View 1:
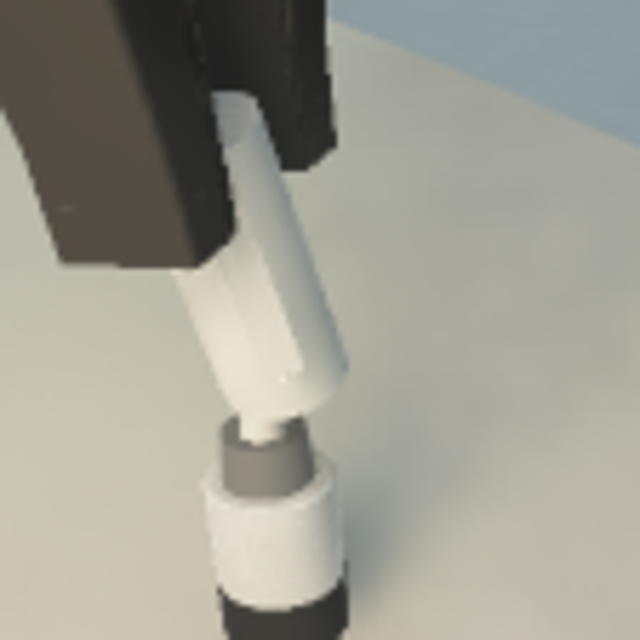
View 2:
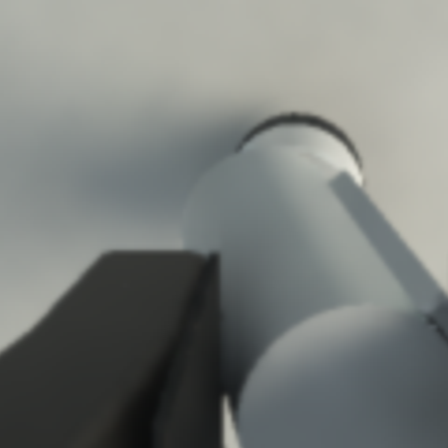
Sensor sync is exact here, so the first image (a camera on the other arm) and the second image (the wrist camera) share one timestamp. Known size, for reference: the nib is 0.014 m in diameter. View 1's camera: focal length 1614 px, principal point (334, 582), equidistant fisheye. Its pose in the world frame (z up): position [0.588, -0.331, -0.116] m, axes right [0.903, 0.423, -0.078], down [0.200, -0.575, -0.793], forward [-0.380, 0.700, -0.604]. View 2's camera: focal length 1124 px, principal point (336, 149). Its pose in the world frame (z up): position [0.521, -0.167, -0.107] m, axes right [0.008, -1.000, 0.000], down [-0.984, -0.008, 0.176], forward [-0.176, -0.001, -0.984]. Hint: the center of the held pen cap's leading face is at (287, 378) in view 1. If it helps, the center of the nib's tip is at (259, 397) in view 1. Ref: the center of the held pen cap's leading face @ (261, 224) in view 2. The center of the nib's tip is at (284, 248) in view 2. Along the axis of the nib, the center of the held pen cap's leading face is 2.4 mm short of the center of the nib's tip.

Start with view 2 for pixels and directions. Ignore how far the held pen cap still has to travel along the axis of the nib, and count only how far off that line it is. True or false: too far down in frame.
False

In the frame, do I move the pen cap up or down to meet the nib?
down

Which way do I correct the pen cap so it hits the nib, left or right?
right

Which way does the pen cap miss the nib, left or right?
left

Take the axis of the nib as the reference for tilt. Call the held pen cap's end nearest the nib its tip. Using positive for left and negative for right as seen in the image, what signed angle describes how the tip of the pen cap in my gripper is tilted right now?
13°

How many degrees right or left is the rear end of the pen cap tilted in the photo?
13° right.

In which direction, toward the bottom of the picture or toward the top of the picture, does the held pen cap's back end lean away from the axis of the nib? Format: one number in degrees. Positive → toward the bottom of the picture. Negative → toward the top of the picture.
6

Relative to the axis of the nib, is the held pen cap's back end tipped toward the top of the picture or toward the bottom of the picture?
Down
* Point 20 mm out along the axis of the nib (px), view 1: (244, 272)
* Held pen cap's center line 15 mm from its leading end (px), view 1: (255, 297)
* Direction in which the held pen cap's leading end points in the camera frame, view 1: [0.27, 0.66, 0.70]
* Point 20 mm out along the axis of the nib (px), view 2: (275, 302)
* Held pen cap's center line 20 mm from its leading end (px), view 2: (296, 295)
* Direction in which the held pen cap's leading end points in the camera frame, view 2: [-0.23, -0.28, 0.93]
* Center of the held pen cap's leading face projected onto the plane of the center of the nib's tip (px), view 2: (262, 219)
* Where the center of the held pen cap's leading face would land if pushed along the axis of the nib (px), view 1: (288, 392)
